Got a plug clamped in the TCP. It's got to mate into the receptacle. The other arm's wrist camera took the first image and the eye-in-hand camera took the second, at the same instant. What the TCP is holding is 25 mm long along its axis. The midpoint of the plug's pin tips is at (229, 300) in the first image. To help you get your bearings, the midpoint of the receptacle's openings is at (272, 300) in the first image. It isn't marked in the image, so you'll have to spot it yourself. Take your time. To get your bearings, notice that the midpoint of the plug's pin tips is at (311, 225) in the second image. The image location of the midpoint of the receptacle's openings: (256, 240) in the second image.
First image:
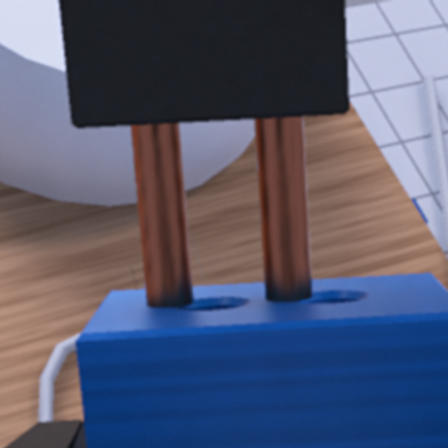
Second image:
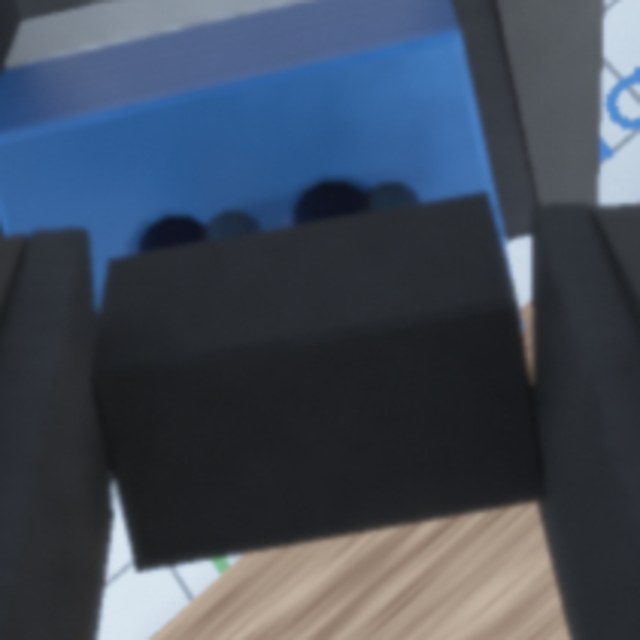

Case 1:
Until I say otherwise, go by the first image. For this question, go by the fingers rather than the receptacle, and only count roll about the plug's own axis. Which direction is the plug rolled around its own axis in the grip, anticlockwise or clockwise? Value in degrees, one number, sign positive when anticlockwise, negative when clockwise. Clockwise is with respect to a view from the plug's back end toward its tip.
8
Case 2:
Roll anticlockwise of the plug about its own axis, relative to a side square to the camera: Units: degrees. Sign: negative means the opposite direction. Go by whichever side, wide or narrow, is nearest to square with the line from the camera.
-5
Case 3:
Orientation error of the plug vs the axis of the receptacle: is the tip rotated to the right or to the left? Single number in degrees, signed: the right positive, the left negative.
0
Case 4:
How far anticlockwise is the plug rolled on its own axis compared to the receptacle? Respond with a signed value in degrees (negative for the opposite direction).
-3
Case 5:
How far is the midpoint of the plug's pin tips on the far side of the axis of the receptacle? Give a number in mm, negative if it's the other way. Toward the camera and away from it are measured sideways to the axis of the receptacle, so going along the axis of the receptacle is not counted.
0
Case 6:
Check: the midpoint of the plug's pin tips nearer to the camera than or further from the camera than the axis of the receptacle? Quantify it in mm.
0 mm
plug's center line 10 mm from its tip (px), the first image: (218, 148)
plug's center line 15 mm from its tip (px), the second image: (317, 342)
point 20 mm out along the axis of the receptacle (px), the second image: (253, 405)
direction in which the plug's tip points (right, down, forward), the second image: [-0.06, -0.37, 0.93]
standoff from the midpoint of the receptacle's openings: 0 mm
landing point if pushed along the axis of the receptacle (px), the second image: (311, 224)
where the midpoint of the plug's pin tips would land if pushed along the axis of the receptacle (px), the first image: (229, 303)
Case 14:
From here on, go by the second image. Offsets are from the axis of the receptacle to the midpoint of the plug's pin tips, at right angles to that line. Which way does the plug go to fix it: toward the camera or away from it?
Away from the camera, 1 mm.
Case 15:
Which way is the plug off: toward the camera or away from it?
Toward the camera, 1 mm.
